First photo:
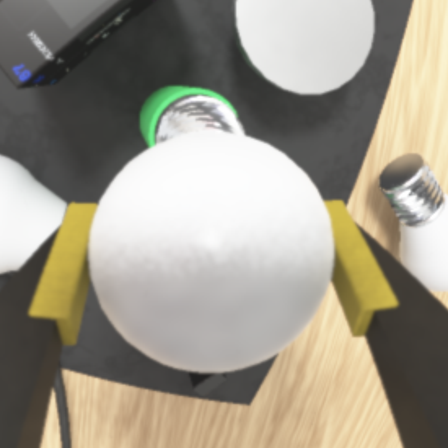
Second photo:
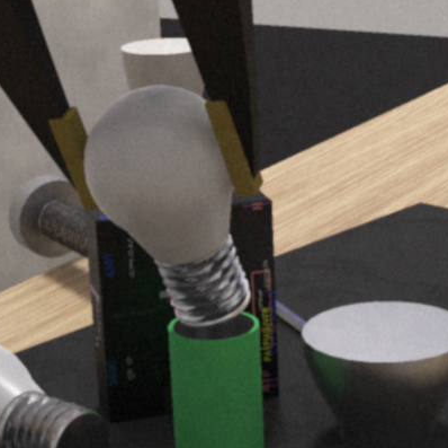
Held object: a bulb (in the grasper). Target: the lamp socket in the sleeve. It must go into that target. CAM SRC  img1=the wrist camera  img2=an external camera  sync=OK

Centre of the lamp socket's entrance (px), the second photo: (213, 325)
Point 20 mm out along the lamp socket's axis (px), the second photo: (210, 267)
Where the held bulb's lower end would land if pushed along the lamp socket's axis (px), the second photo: (215, 323)
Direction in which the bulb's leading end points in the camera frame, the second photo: [0.27, 0.82, 0.50]
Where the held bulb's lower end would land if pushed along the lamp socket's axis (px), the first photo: (196, 131)
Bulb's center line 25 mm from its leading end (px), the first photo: (204, 175)

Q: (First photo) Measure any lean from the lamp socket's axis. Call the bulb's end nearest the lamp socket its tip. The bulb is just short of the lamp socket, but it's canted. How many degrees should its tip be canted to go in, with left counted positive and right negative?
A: +8°

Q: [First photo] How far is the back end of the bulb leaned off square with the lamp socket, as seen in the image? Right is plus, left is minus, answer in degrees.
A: -8°
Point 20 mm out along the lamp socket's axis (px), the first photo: (209, 145)
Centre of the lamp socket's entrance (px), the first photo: (195, 135)
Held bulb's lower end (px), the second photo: (214, 306)

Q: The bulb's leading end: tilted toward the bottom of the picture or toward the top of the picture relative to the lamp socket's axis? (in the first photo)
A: Up
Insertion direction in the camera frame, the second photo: [0.03, 0.95, 0.31]
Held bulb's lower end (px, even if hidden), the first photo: (200, 134)

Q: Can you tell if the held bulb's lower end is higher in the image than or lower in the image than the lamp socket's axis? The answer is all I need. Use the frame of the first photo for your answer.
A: Higher

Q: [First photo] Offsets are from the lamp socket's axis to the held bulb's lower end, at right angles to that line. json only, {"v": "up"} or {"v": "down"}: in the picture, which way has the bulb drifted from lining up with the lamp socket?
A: {"v": "up"}
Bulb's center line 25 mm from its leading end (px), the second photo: (191, 243)
